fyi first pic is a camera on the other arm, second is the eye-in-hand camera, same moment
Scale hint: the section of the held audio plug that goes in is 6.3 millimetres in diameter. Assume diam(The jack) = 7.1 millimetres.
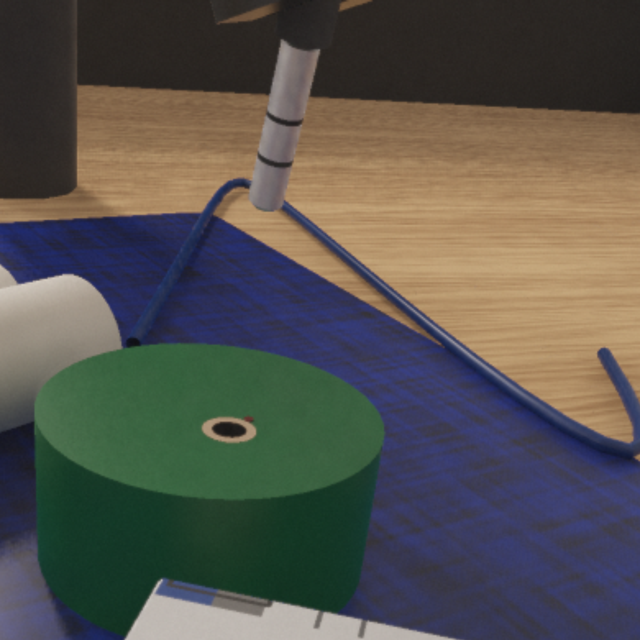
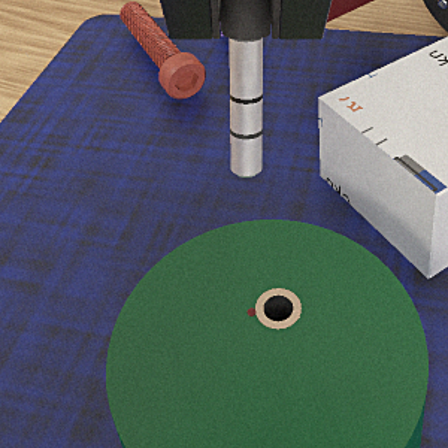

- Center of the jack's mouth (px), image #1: (229, 429)
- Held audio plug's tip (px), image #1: (264, 205)
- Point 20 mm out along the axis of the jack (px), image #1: (237, 336)
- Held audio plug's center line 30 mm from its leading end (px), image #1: (302, 37)
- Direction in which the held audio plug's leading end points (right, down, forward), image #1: [-0.22, 0.72, 0.66]
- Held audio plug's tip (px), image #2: (246, 171)
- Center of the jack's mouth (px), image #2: (278, 308)
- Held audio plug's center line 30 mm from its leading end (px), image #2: (246, 31)
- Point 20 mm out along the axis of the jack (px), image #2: (273, 251)
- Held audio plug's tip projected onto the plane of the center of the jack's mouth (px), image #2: (260, 309)
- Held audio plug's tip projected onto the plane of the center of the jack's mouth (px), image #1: (244, 424)
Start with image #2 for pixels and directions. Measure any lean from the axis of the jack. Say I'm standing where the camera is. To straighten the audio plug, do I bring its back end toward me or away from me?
Toward
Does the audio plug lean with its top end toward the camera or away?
away
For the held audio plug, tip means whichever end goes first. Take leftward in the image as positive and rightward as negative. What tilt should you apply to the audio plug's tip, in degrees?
-5°
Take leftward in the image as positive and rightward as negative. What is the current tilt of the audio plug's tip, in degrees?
5°
